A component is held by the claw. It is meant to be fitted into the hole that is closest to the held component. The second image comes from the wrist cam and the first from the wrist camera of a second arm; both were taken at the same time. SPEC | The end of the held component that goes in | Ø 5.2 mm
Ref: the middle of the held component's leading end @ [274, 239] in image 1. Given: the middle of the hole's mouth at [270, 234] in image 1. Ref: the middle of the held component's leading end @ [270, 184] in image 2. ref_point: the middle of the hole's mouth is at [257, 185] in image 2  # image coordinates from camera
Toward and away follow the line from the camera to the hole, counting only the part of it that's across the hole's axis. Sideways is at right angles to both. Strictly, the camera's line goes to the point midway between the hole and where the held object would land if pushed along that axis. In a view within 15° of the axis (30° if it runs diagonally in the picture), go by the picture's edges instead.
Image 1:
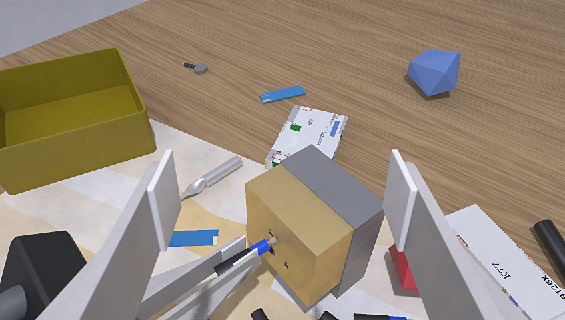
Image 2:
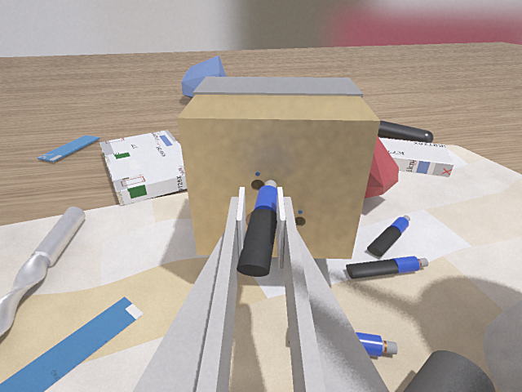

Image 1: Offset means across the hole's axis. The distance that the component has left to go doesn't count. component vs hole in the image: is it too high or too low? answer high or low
low
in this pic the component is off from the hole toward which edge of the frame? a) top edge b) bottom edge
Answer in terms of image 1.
b
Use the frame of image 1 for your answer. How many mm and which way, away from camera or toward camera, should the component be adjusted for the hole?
3.2 mm away from the camera.
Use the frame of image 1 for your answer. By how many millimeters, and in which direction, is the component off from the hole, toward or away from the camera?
3.2 mm toward the camera
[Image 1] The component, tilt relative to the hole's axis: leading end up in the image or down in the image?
down
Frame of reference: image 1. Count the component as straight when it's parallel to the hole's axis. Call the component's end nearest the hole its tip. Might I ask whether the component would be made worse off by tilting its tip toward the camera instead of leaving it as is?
Yes
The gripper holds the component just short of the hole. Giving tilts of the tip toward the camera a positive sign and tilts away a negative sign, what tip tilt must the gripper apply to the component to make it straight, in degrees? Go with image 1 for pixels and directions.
-6.0°
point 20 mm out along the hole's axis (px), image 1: [248, 249]
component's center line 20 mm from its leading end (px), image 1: [251, 253]
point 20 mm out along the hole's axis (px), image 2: [255, 212]
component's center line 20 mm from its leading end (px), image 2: [264, 214]
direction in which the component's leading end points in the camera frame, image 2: [0.14, -0.59, 0.80]
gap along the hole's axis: 0.4 mm
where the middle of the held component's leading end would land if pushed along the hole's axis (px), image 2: [270, 184]
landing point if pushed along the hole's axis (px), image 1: [275, 239]
